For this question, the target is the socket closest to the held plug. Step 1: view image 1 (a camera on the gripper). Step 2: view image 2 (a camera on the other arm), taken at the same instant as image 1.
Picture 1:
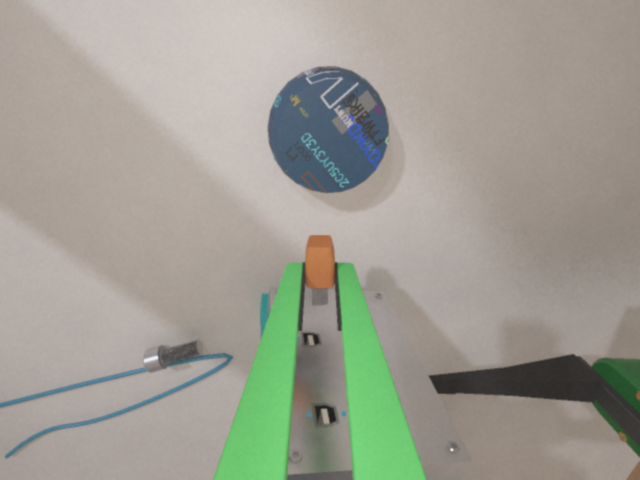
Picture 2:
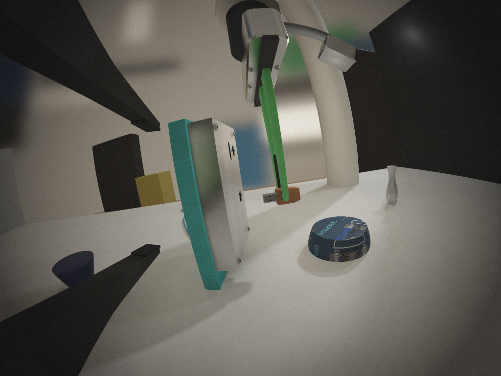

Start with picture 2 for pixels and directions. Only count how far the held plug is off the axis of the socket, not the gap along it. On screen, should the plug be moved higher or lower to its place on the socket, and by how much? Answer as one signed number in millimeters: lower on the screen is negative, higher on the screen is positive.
+4.3 mm

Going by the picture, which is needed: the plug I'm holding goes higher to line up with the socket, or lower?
higher

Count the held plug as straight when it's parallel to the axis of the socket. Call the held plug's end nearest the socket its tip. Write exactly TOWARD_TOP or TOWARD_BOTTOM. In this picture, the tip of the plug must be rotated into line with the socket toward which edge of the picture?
TOWARD_TOP

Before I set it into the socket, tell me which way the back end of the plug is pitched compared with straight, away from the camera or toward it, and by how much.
Away from the camera by 9°
